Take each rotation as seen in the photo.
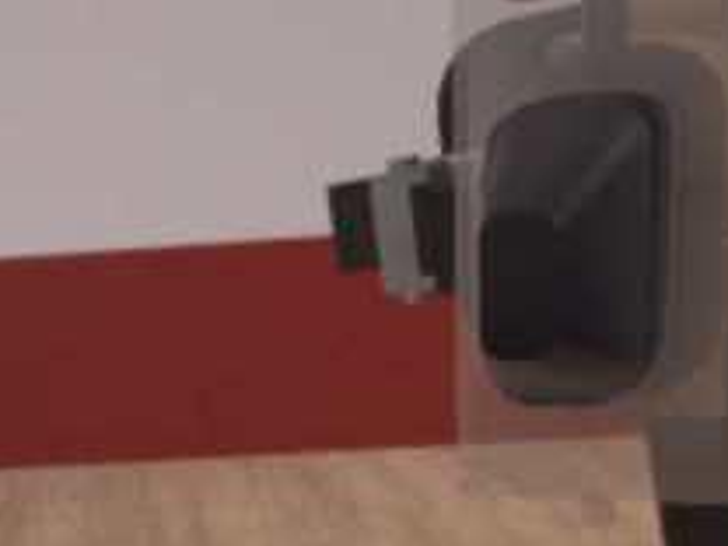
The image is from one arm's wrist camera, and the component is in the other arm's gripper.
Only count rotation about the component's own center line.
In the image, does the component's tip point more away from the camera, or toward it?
Toward

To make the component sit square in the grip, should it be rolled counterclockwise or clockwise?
Counterclockwise

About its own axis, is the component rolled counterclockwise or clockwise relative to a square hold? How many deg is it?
Clockwise, 6°
